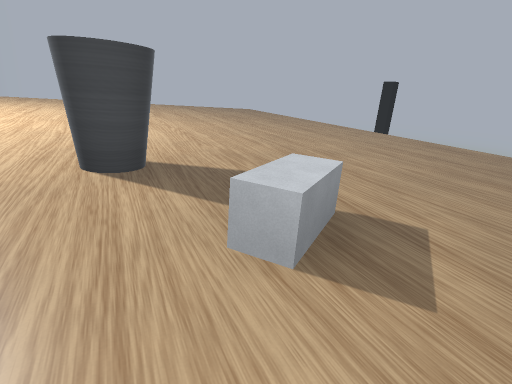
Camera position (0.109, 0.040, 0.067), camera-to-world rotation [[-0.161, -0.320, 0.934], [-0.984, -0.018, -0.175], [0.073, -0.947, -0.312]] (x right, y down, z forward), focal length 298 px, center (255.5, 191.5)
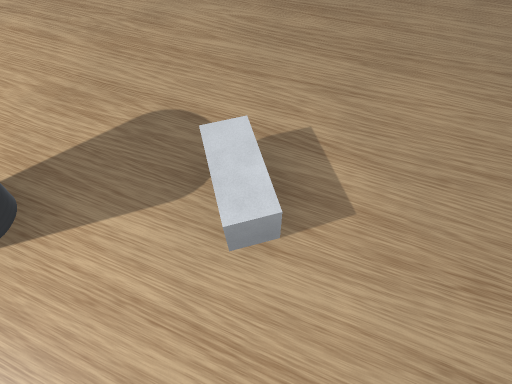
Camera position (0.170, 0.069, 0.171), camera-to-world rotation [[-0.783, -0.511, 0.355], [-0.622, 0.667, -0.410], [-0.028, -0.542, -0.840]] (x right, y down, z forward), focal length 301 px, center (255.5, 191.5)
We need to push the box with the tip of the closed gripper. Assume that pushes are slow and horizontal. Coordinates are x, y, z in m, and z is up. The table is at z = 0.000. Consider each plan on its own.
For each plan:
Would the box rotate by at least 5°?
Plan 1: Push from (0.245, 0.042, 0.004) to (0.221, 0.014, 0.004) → Yes
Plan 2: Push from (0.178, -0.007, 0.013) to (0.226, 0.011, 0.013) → Yes
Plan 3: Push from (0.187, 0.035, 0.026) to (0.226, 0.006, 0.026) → No
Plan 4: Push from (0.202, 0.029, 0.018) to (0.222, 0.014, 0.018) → No
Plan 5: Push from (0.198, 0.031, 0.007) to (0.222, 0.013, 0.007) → No
